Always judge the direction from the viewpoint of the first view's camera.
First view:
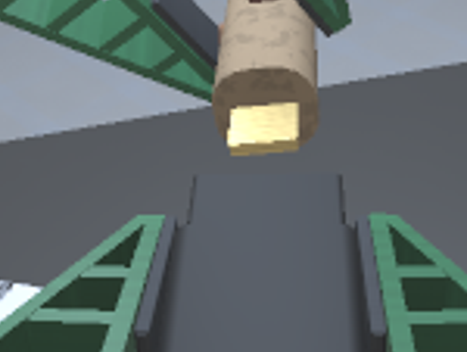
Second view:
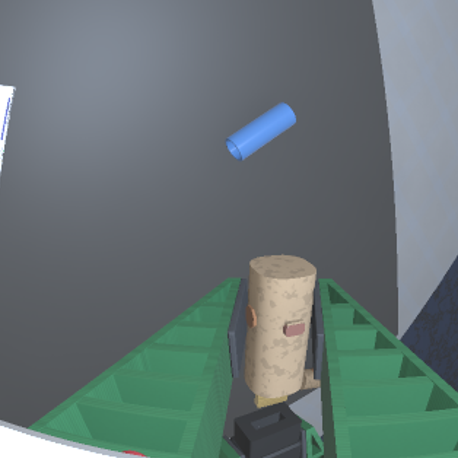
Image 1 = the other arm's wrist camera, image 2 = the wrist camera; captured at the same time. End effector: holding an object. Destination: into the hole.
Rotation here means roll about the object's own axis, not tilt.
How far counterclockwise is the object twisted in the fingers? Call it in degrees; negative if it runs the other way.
-29
